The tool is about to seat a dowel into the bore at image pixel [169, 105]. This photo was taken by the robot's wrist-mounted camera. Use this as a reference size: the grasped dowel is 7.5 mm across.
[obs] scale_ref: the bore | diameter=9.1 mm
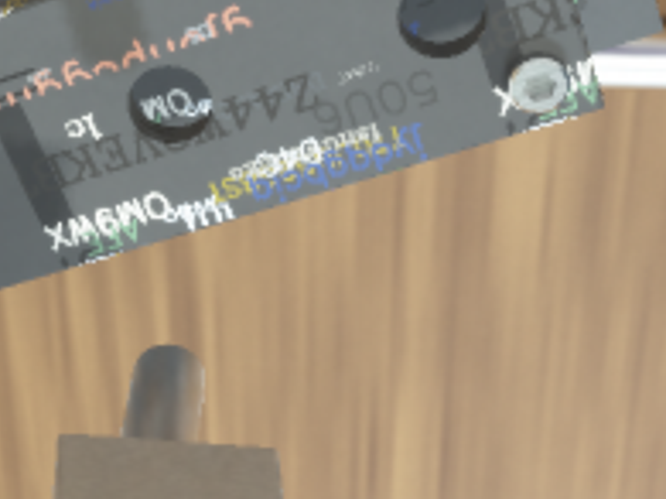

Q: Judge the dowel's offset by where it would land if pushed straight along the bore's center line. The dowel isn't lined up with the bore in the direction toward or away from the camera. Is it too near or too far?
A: Too far

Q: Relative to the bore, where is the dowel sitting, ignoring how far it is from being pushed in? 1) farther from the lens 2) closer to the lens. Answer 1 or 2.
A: 1

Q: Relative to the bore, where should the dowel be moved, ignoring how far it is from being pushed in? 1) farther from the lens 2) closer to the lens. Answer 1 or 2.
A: 2

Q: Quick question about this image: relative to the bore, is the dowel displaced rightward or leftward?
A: It's displaced rightward.

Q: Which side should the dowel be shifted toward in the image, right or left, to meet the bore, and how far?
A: Left, 5.3 mm

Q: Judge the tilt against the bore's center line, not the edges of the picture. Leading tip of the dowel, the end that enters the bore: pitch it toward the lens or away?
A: Toward the lens

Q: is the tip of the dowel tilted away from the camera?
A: yes
